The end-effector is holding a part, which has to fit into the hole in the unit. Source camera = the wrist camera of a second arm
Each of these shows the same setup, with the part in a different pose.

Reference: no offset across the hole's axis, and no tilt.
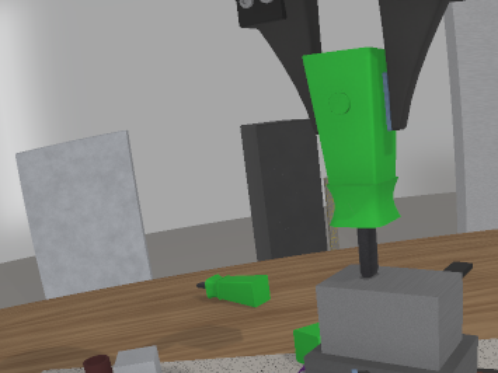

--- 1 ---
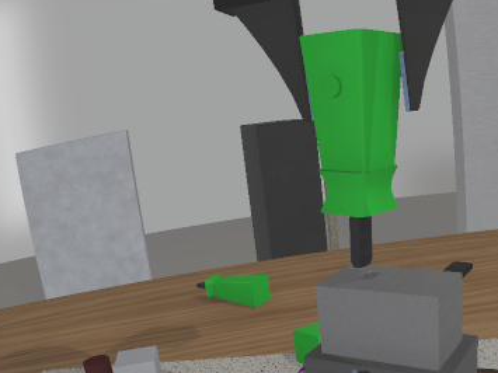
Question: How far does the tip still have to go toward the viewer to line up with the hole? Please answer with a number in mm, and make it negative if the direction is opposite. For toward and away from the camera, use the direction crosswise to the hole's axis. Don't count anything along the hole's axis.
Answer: -5.6
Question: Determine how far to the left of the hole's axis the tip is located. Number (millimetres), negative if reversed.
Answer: 2.3
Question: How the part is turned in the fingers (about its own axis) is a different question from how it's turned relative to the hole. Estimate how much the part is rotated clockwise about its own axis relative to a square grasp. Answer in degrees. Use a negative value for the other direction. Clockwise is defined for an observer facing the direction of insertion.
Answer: 29
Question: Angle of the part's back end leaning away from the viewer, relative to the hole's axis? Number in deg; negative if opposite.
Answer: -1
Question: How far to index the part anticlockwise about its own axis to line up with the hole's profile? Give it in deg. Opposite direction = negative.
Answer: 11
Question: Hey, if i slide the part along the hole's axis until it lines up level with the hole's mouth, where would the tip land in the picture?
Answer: [363, 280]

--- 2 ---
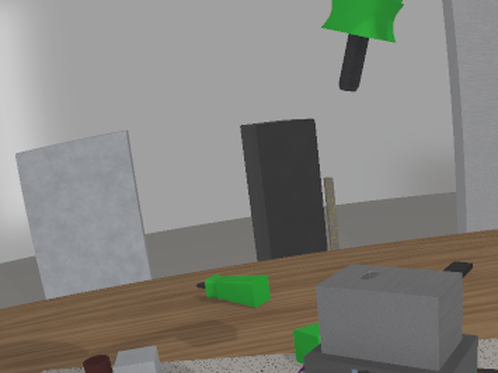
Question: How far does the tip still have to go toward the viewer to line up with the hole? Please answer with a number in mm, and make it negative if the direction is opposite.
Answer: 5.5
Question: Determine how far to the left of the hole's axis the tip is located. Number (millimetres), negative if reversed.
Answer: 2.1
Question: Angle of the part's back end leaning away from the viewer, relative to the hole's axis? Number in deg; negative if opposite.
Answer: -9
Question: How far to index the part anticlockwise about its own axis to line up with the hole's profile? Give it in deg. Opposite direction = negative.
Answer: 5
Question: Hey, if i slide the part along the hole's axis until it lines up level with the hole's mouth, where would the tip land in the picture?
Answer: [363, 271]

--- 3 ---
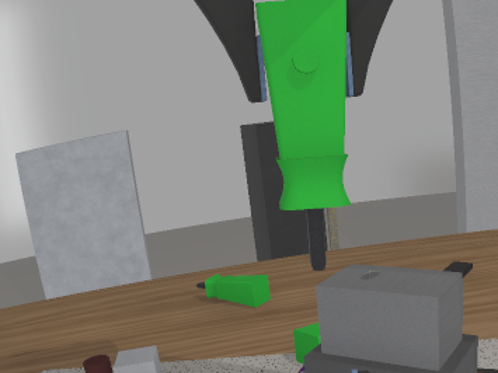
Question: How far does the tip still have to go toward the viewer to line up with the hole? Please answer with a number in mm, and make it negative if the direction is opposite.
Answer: -26.8
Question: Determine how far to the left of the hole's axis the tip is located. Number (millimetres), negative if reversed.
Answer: 15.5
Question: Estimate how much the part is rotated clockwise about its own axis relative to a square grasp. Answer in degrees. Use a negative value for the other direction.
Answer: 10
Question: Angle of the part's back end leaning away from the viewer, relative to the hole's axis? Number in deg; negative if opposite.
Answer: 2
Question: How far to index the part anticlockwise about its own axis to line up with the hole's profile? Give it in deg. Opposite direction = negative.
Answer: -35
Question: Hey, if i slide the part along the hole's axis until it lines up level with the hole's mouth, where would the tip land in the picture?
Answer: [322, 306]
